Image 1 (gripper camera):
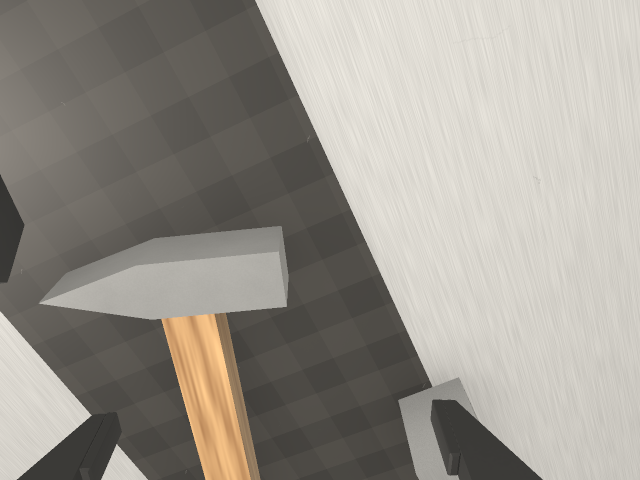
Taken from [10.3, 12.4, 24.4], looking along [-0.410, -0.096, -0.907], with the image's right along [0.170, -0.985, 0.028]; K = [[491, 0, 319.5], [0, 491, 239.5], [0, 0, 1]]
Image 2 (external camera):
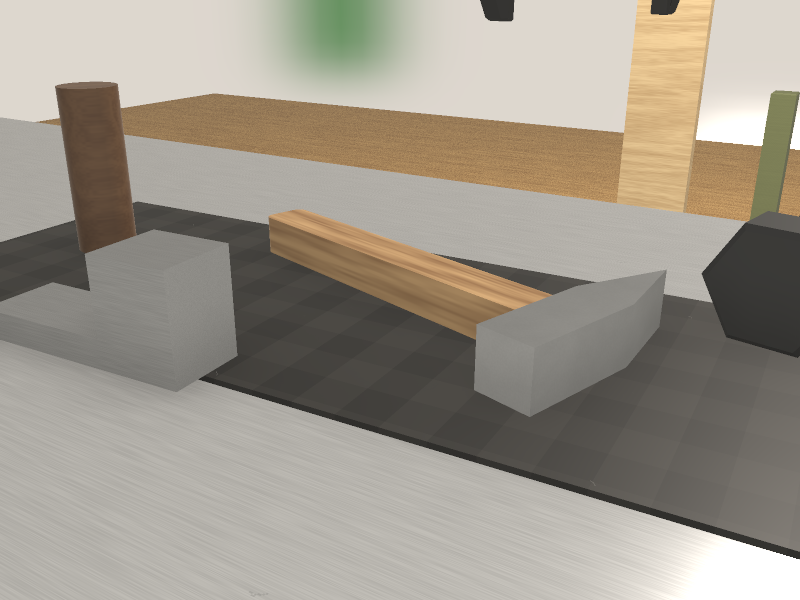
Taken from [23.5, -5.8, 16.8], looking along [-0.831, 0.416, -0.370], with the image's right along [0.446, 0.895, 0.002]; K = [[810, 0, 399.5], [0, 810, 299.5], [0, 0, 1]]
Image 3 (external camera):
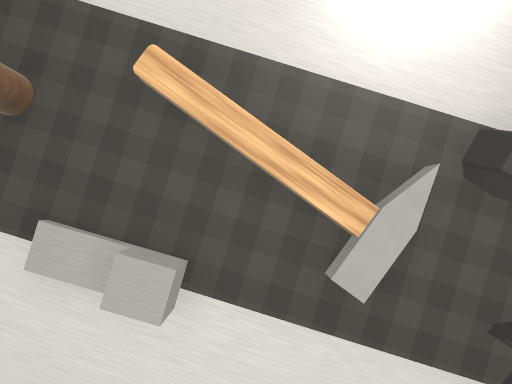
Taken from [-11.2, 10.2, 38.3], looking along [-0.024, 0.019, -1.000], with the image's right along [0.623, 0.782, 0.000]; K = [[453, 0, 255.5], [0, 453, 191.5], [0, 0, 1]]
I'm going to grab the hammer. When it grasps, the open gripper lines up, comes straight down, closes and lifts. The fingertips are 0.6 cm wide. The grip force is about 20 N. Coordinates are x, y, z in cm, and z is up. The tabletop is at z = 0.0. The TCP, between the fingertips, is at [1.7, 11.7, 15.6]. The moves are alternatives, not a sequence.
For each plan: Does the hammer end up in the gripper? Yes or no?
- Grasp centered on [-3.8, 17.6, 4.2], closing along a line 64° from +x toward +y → No
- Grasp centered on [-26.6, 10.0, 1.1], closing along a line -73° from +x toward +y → No
